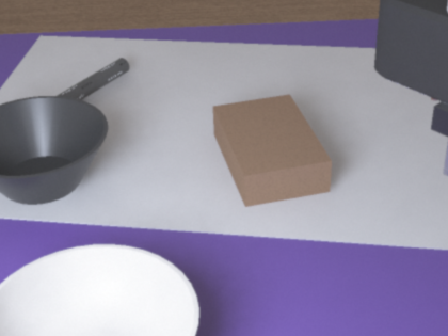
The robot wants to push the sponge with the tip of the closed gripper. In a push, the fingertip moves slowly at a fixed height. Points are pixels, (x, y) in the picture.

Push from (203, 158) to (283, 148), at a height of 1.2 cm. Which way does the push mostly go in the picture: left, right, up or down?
right

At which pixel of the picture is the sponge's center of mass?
(268, 147)

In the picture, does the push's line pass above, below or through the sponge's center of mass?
Through it

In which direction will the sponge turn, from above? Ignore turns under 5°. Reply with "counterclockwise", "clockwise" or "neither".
neither
